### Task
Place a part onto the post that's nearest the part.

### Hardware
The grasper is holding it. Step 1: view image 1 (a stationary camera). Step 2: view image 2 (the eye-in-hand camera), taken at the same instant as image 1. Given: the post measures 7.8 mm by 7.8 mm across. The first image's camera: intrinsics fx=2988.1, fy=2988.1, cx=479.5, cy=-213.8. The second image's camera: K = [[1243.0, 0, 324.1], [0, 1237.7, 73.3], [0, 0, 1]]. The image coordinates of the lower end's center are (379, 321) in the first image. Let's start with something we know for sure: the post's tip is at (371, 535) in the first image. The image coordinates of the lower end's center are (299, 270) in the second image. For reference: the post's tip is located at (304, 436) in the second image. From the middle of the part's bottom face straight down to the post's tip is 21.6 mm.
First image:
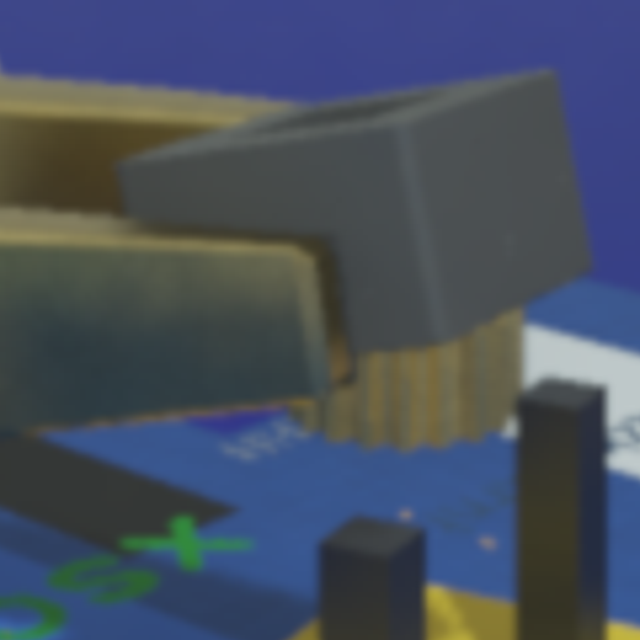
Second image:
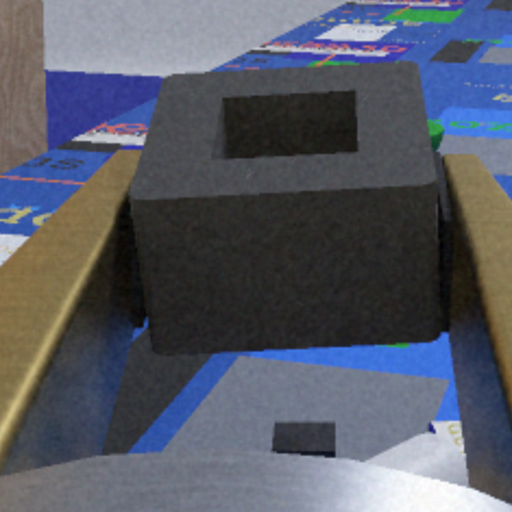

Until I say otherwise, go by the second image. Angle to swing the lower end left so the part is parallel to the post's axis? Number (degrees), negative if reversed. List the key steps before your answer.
Lower end at (299, 270)
20 mm back along its center line: (286, 125)
If it were straight, that would be at (300, 111)
The difference has a component of 12.9 px left
At about 8.48 px/mm, that's 12.9 / 8.48 = 1.5 mm
Its tail end leans asin(1.5 / 20) = 4° that way, so its lower end points right
Answer: 4
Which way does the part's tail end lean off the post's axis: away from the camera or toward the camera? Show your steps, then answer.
If it were straight, the part would be seen about 71° from end-on
It's seen about 57° from end-on
Its tail end leans 71 - 57 = 14° toward the camera, so its lower end points away from the camera
Answer: Toward
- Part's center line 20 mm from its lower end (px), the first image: (341, 117)
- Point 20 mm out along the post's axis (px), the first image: (369, 338)
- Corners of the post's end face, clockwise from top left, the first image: (317, 542), (356, 514), (425, 527), (388, 557)
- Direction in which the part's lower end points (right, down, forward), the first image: [0.19, 0.98, -0.02]
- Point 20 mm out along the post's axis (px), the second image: (305, 284)
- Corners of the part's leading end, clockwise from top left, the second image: (181, 210), (422, 197), (442, 343), (149, 358)
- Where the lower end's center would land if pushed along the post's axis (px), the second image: (298, 433)
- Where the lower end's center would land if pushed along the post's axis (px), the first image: (381, 533)
